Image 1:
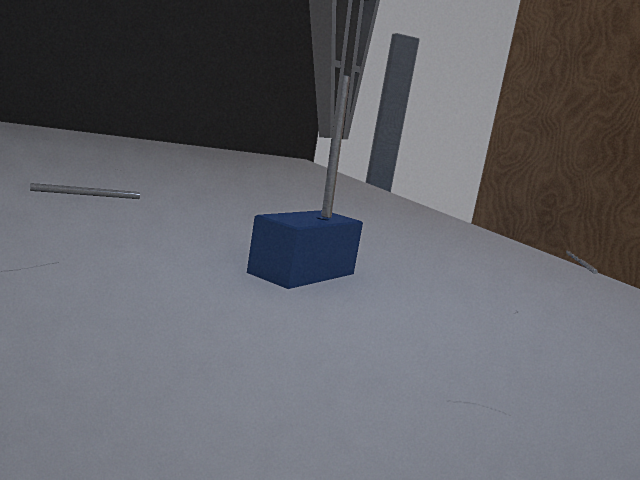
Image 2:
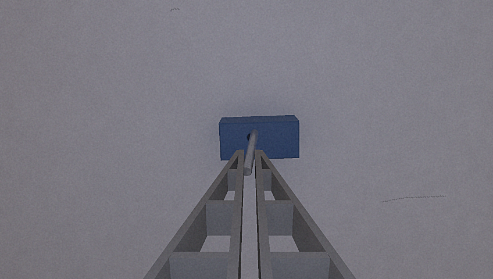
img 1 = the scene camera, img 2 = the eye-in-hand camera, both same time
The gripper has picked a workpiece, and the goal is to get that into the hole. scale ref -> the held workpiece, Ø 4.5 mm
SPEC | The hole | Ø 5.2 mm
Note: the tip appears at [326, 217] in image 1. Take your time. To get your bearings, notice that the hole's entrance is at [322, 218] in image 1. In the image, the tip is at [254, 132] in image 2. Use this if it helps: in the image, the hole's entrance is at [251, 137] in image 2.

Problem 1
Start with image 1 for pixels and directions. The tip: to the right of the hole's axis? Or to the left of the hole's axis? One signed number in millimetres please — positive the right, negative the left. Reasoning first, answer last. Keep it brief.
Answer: Tip at [326, 217], hole at [322, 218]
Gap along the axis ≈ 1.4 mm
Pushed straight in, it lands at [325, 220]
Its miss has a component of 3.4 px to the right
Scale that way ≈ 2.31 px/mm
Offset = 3.4 / 2.31 = 1.5 mm
Final answer: 1.5
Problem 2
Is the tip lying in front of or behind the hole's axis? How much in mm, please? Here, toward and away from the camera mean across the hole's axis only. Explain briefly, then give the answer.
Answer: Tip at [326, 217], hole at [322, 218]
Gap along the axis ≈ 1.4 mm
Pushed straight in, it lands at [325, 220]
Its miss has a component of 1.4 px toward the viewer
Scale that way ≈ 0.42 px/mm
Offset = 1.4 / 0.42 = 3.3 mm
Final answer: 3.3 mm in front
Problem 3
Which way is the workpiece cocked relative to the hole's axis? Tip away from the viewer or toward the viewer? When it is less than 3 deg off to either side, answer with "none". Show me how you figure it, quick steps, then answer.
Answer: If it were straight, the workpiece would be seen about 80° from end-on
It's seen about 86° from end-on
Its back end leans 86 - 80 = 6° away from the viewer, so its tip points toward the viewer
Final answer: Toward
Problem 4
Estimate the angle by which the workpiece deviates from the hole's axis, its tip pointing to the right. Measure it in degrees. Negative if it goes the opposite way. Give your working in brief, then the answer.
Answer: Tip at [326, 217]
50 mm back along its center line: [341, 99]
If it were straight, that would be at [346, 99]
The difference has a component of 4.2 px to the left
At about 2.4 px/mm, that's 4.2 / 2.4 = 1.8 mm
Its back end leans asin(1.8 / 50) = 2° that way, so its tip points to the right
Final answer: 2
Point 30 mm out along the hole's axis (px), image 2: [251, 149]
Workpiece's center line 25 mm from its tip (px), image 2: [251, 146]
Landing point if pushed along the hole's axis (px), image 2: [254, 132]
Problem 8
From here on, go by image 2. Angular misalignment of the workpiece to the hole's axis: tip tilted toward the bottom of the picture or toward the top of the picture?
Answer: Up
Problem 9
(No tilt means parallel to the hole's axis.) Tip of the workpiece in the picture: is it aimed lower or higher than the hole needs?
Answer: higher
